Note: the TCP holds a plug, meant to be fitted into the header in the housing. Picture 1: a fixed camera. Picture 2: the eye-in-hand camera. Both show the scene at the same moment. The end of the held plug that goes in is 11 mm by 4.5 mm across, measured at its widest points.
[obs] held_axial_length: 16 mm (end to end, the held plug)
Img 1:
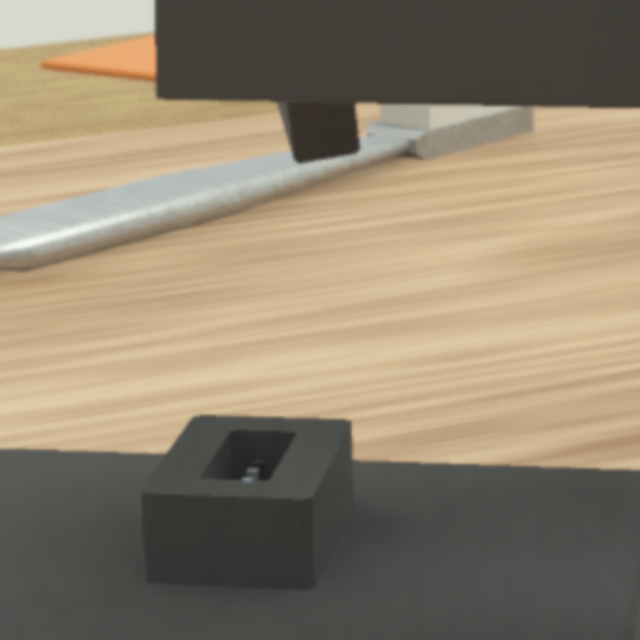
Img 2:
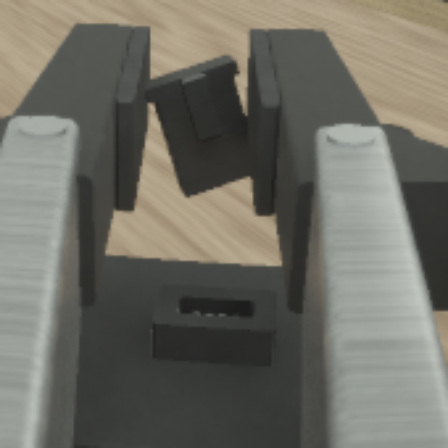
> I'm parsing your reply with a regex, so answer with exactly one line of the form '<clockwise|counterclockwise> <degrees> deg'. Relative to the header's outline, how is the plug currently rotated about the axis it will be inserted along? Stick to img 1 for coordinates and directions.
counterclockwise 17 deg
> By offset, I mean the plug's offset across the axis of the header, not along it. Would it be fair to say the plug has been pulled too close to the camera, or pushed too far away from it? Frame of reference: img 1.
pulled
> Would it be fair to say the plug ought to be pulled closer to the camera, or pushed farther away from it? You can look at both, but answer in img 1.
pushed
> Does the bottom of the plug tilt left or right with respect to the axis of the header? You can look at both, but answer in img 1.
right
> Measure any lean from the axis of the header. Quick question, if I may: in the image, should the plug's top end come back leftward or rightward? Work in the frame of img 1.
It should come back 5° rightward.
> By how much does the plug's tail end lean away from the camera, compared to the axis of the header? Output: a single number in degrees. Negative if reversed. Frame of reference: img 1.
-17
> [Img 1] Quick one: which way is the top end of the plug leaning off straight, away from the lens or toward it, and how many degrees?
Toward the lens, 17°
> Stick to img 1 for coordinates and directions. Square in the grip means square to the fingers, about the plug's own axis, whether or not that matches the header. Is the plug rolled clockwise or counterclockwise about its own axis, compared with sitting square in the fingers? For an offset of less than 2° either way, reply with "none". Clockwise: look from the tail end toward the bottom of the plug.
counterclockwise
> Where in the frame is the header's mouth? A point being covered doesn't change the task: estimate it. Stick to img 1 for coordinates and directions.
(249, 454)
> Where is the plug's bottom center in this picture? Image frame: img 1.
(316, 123)
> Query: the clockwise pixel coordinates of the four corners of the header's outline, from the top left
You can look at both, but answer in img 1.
(231, 429), (298, 431), (268, 481), (198, 478)
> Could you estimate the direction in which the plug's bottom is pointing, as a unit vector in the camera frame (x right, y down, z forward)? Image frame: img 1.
[0.17, 0.84, 0.52]
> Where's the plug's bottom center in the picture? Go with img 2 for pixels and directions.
(220, 181)
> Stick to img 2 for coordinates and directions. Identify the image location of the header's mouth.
(216, 307)
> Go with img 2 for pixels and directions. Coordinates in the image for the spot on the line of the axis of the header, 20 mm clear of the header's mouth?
(222, 190)
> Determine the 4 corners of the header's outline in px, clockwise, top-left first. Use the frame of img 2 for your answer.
(180, 296), (254, 300), (253, 317), (177, 312)
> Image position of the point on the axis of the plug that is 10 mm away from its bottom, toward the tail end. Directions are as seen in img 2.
(200, 114)
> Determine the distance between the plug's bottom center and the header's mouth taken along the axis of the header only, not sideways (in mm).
24
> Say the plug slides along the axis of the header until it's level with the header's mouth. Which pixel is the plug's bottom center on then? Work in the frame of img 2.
(213, 325)
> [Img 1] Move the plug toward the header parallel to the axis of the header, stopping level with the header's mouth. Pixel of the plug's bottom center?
(325, 457)
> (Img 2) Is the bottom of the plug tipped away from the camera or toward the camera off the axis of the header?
toward
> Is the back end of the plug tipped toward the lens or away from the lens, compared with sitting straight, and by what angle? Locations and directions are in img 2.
Away from the lens, 3°
